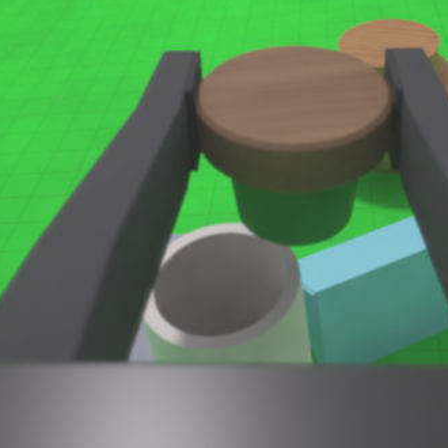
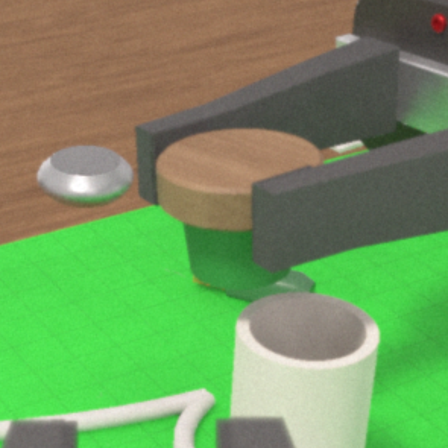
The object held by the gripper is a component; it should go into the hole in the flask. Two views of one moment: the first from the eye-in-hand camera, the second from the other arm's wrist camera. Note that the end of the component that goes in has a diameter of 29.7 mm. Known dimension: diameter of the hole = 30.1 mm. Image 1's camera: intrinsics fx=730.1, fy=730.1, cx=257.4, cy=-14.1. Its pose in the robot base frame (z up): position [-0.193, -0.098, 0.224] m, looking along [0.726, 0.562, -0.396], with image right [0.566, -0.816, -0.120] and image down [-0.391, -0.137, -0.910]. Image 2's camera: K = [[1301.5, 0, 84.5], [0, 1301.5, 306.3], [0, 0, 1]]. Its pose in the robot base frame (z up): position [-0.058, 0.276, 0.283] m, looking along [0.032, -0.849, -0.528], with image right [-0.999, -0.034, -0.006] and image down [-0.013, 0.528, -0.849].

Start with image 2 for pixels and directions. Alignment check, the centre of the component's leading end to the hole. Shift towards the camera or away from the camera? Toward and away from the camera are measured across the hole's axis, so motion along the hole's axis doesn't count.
towards
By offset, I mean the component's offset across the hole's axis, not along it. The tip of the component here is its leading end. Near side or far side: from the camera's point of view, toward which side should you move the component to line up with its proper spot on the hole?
Near side
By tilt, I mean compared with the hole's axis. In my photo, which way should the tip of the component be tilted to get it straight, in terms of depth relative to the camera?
Away from the camera
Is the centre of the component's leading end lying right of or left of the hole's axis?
left
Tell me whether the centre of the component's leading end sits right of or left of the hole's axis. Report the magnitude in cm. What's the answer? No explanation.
left, 1.84 cm
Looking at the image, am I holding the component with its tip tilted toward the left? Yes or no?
No
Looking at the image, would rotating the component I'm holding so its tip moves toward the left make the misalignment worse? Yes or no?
No
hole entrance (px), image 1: (219,280)
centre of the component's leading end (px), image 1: (294,205)
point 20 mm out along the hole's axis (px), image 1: (206,209)
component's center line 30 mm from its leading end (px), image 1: (293,90)
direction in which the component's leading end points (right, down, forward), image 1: [0.03, 0.92, 0.39]
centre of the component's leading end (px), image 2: (240,266)
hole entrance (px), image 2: (307,328)
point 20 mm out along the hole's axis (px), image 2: (314,261)
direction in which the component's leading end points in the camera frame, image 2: [0.06, 0.88, 0.47]
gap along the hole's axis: 1.21 cm
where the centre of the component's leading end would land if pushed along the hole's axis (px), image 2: (238,306)
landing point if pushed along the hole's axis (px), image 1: (300,246)
